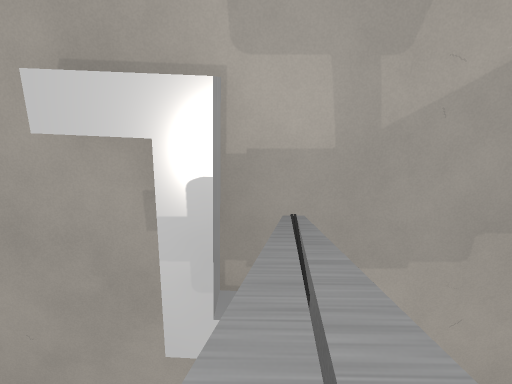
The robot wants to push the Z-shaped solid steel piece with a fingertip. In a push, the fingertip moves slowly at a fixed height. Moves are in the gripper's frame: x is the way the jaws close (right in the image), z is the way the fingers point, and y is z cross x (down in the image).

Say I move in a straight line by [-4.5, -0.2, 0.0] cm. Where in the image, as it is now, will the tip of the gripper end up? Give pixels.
[165, 229]

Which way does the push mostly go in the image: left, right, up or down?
left

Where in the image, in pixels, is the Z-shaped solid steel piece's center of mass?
[191, 226]

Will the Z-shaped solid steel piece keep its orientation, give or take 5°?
Yes

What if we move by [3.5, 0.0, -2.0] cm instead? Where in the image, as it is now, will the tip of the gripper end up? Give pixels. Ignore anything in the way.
[414, 274]

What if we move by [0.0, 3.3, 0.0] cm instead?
[288, 304]

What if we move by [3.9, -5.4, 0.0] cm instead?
[439, 74]

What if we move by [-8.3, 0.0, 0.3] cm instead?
[69, 228]

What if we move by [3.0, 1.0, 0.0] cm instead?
[371, 259]

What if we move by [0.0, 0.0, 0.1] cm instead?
[291, 233]
